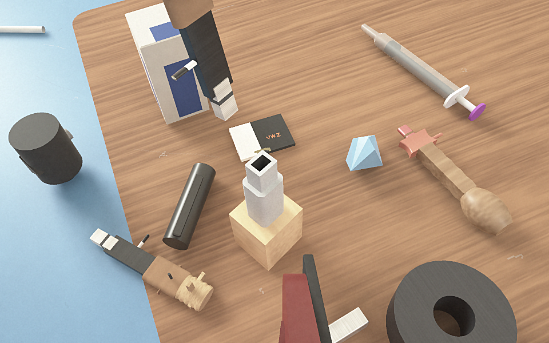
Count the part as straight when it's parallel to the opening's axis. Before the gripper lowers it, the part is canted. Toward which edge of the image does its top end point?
Left
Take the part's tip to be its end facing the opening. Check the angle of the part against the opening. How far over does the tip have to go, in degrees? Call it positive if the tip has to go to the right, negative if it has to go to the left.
-7°
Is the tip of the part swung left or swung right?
It's swung right.
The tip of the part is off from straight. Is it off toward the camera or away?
toward
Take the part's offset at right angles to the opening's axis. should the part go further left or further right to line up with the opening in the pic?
further right
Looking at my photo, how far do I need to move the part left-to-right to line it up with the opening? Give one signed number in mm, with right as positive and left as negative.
+9.3 mm
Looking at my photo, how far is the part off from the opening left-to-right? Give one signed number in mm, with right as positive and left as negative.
-9.3 mm
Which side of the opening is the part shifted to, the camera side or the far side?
The far side, 3.3 mm.
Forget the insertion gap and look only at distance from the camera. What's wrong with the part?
Too far from the camera.
